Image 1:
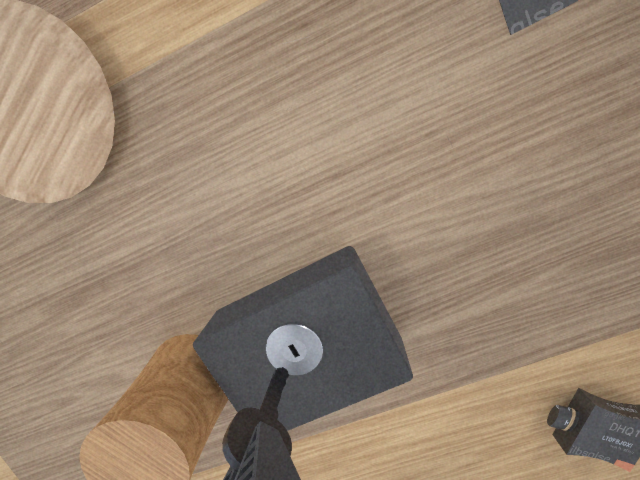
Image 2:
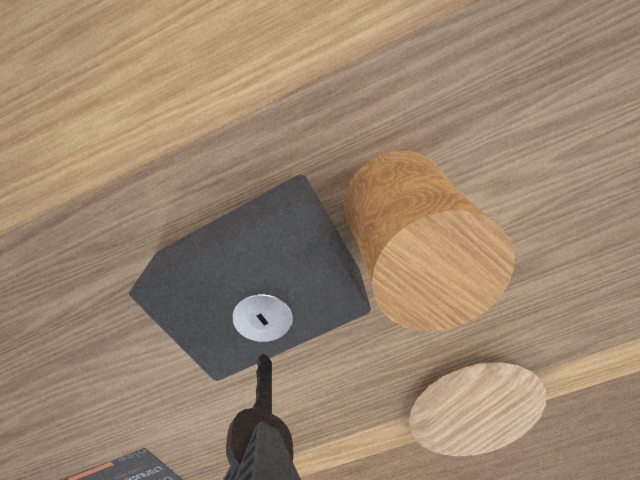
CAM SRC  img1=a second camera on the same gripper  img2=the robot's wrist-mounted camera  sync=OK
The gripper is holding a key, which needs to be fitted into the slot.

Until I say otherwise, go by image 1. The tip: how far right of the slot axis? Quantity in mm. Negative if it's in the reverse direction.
-2.8

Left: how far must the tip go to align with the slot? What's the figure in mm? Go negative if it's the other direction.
-2.8

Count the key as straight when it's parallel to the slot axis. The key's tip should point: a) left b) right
a

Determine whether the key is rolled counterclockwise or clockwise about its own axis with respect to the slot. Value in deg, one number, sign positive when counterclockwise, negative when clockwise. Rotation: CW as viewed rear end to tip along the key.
+30

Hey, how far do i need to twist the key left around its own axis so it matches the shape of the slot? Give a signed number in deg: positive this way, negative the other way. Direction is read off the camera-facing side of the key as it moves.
-30

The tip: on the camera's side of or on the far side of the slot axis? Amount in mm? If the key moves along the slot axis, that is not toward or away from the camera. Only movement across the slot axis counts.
2.9 mm to the camera's side

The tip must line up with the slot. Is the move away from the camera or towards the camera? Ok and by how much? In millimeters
2.9 mm away

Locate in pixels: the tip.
(283, 370)

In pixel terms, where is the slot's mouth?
(294, 350)

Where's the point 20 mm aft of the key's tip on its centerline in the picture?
(273, 399)

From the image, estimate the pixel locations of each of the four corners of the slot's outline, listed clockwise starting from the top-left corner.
(287, 346), (292, 343), (300, 355), (295, 357)

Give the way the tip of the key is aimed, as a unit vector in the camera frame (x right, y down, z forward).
[0.11, -0.27, 0.96]

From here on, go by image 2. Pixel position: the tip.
(263, 356)

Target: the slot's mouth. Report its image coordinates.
(262, 319)

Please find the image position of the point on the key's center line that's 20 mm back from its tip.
(262, 391)

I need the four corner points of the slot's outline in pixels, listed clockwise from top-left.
(255, 315), (260, 312), (269, 323), (264, 325)

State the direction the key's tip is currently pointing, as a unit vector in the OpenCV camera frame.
[-0.11, -0.45, 0.88]

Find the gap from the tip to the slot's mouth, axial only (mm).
22.4

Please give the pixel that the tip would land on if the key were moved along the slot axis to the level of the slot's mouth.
(266, 324)

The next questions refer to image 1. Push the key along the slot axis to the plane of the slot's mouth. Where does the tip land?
(290, 344)
